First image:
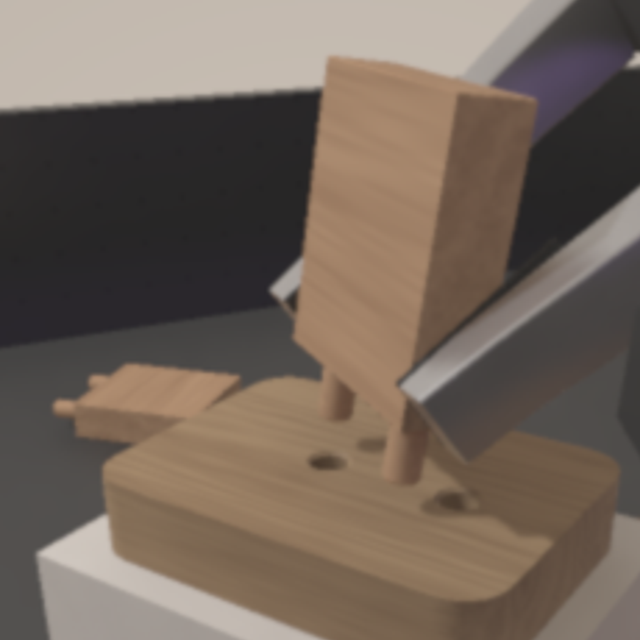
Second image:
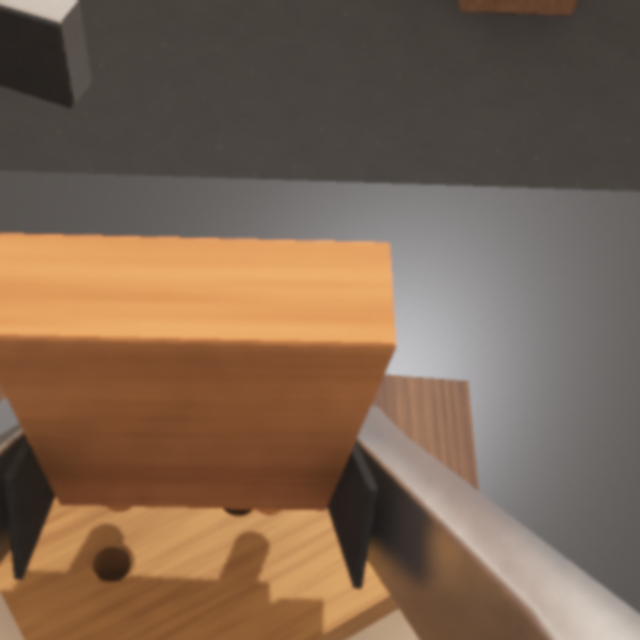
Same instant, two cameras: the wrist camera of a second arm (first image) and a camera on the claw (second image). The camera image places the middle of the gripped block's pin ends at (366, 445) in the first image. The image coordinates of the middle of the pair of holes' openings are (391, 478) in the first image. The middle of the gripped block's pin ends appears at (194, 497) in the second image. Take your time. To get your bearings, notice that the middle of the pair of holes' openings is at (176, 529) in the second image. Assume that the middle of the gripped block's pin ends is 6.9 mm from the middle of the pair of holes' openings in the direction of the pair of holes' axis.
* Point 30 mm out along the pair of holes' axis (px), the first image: (394, 341)
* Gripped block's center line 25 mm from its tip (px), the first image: (383, 329)
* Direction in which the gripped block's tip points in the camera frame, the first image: [-0.13, 0.90, 0.42]
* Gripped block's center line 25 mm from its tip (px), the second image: (193, 448)
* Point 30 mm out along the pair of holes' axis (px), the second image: (175, 455)
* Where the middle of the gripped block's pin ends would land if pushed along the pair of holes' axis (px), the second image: (194, 513)
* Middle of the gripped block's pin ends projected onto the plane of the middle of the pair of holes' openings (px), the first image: (365, 475)
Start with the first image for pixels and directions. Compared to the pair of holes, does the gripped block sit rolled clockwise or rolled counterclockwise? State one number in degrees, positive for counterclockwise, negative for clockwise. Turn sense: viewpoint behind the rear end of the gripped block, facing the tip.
-32
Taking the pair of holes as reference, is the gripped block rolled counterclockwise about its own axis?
No
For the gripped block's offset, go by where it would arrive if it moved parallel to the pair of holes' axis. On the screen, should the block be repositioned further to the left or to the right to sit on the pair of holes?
It should be repositioned further to the right.
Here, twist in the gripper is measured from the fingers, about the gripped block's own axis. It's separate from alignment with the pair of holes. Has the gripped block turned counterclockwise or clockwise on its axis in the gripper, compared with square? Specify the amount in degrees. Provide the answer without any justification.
0°
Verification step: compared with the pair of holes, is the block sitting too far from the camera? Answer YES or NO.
YES
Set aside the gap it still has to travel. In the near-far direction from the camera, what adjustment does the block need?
Move it nearer the camera.
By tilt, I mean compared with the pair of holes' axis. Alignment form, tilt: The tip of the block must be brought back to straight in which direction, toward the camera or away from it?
The tip must be brought back 2° away from the camera.
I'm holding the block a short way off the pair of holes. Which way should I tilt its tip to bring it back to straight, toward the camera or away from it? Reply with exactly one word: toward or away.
away
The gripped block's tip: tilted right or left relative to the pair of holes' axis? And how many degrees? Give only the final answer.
8° left
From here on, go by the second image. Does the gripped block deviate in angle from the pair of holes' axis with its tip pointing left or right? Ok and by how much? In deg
2° right
